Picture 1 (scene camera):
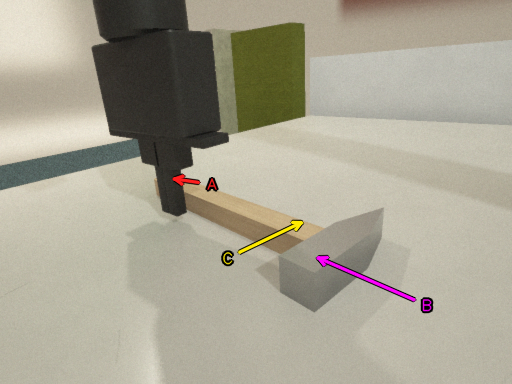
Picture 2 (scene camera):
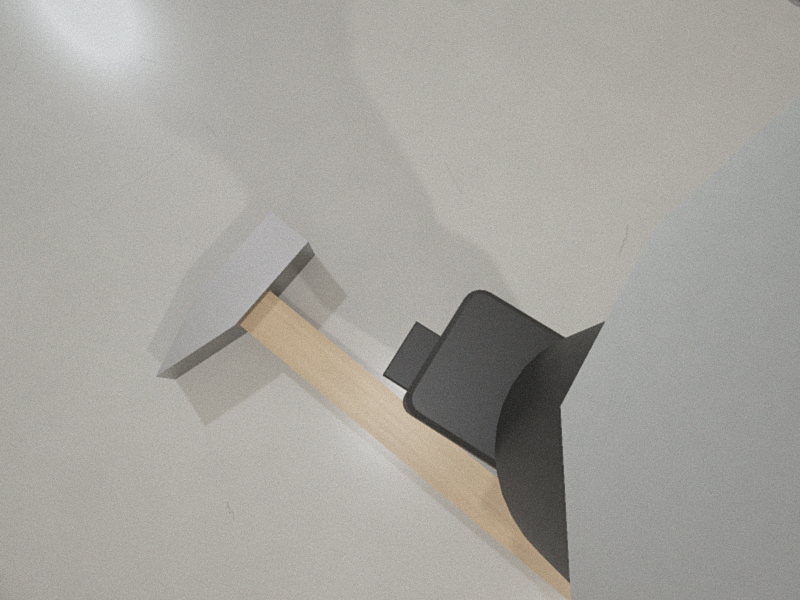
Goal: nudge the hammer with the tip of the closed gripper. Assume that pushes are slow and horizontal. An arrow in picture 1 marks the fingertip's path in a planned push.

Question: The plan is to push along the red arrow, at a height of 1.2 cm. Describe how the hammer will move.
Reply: It slides along with almost no turn.
